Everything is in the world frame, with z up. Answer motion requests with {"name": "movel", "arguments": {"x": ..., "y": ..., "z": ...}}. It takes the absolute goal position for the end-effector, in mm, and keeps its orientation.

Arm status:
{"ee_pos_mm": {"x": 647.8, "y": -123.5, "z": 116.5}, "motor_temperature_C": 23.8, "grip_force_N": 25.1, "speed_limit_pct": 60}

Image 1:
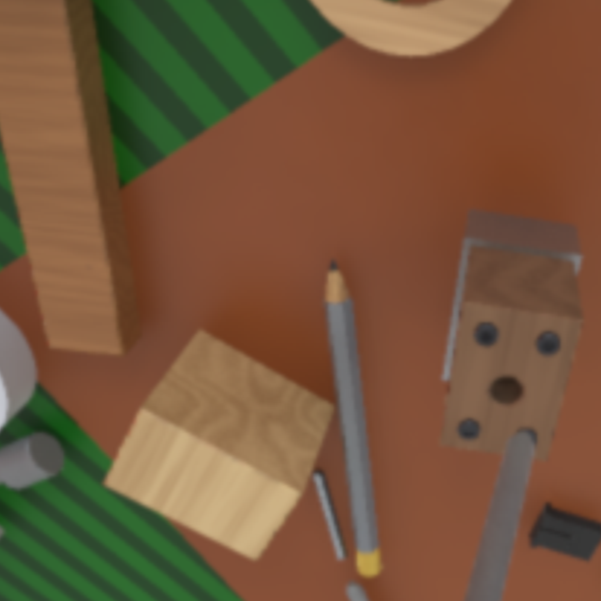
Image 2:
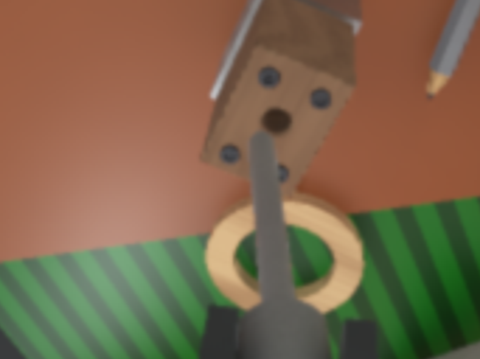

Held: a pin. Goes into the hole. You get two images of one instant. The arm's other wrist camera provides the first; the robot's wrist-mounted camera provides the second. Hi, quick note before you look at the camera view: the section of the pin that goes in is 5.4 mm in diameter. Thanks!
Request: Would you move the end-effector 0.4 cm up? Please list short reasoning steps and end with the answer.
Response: Now at {"x": 647.8, "y": -123.5, "z": 116.5}
Move by {"x": 0.0, "y": 0.0, "z": 4.0}
x: 647.8 + 0.0 = 647.8
y: -123.5 + 0.0 = -123.5
z: 116.5 + 4.0 = 120.5
So: {"name": "movel", "arguments": {"x": 647.8, "y": -123.5, "z": 120.5}}
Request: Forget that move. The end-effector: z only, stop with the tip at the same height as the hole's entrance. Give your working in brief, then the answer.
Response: Now at {"x": 647.8, "y": -123.5, "z": 116.5}
Move by {"x": 0.0, "y": 0.0, "z": -11.4}
x: 647.8 + 0.0 = 647.8
y: -123.5 + 0.0 = -123.5
z: 116.5 - 11.4 = 105.1
So: {"name": "movel", "arguments": {"x": 647.8, "y": -123.5, "z": 105.1}}
